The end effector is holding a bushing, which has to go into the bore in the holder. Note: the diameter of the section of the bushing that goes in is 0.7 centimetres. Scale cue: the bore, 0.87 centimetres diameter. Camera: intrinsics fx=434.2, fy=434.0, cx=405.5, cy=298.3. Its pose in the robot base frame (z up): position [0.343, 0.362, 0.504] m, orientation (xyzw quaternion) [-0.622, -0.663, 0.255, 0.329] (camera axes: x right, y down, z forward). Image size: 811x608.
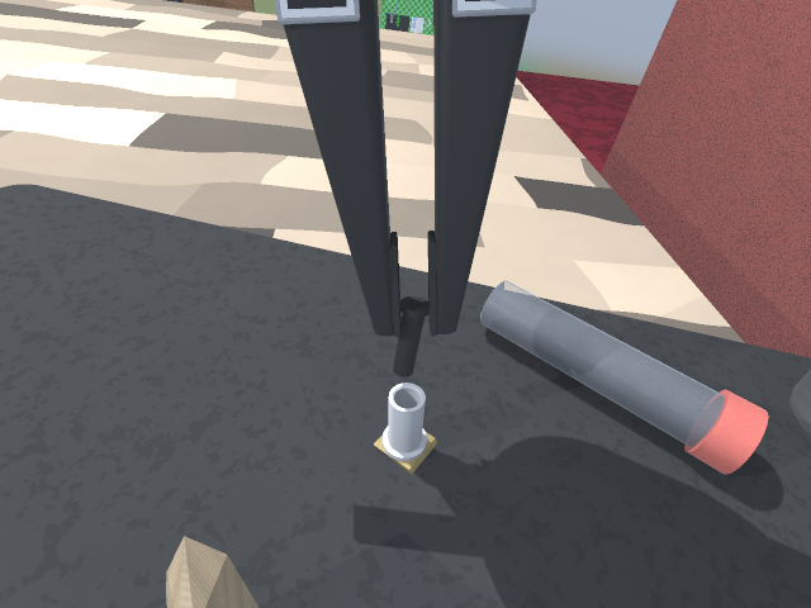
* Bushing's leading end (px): (403, 370)
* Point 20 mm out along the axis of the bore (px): (409, 353)
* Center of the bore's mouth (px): (407, 396)
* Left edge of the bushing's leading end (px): (392, 368)
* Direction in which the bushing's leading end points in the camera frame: [-0.15, 0.87, 0.47]

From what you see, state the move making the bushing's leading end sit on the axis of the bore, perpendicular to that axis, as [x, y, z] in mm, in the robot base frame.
[5.6, 1.6, 0.5]

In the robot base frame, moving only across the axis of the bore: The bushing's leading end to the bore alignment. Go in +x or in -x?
+x
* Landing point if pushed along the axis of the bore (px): (402, 383)
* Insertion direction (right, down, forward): [-0.04, 0.79, 0.61]

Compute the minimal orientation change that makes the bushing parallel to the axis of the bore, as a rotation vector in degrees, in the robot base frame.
[7, 9, 1]
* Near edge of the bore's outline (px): (406, 407)

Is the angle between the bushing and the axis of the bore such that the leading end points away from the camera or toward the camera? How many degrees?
9 deg toward
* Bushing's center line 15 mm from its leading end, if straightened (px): (404, 337)

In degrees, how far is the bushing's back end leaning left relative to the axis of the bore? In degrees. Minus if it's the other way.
-6

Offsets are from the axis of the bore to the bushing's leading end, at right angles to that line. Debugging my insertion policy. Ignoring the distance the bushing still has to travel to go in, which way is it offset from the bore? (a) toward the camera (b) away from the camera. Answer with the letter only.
b

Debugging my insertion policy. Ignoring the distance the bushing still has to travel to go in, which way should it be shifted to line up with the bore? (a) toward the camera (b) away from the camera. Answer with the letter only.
a
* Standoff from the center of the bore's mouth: 6.8 mm
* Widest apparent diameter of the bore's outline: 26 px
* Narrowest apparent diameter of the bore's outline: 20 px

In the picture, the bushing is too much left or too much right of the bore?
Too much left
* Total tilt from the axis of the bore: 11 deg
